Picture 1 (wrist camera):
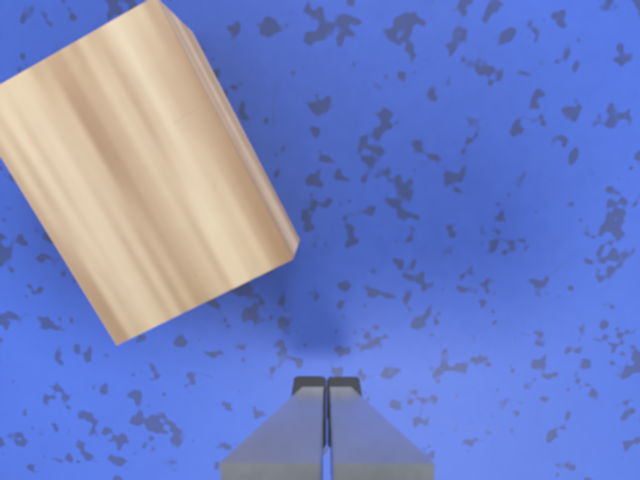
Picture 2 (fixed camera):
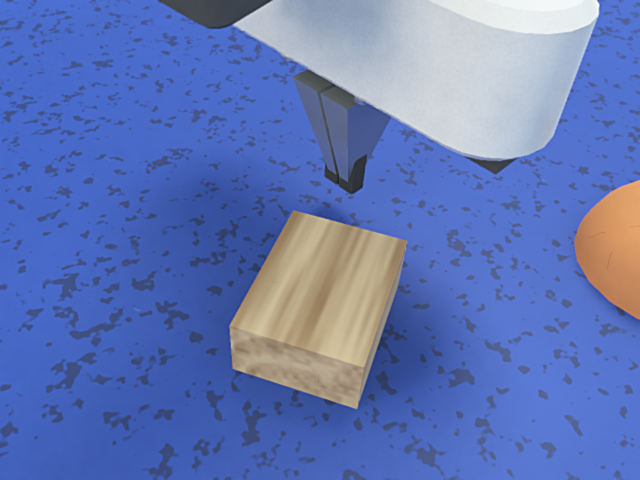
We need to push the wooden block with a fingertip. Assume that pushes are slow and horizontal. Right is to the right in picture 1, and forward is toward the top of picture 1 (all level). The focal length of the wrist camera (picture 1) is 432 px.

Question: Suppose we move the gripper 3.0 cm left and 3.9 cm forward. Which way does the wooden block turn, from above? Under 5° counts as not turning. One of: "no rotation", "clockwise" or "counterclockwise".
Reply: no rotation
